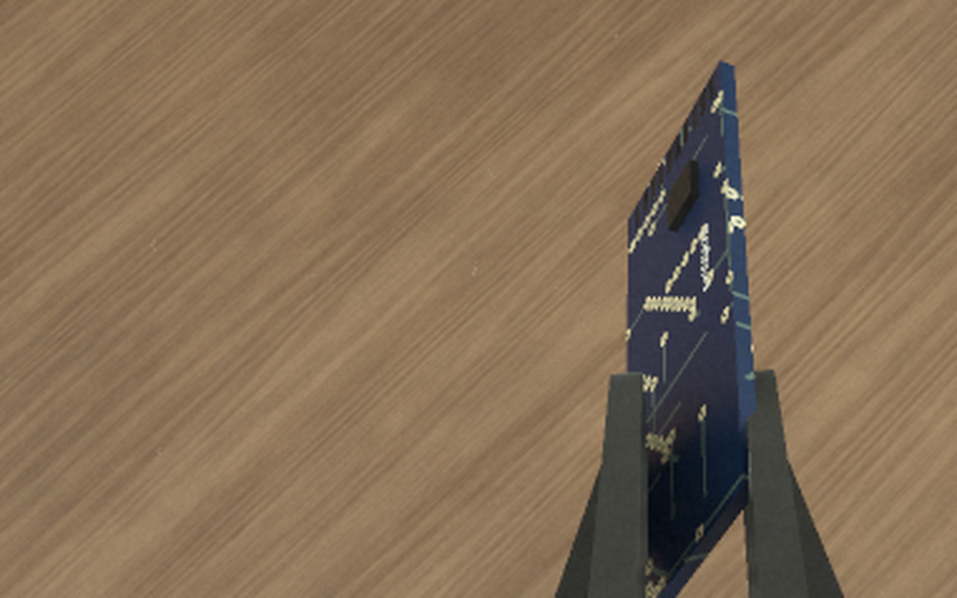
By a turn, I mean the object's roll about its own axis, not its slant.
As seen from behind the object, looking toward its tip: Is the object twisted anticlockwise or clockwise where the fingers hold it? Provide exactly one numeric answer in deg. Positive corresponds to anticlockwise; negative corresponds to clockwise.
-26.5

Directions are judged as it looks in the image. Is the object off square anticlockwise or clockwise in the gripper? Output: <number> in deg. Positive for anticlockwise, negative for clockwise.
-26.5

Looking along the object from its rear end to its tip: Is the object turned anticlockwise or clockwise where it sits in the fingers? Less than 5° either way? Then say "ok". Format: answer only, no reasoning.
Clockwise
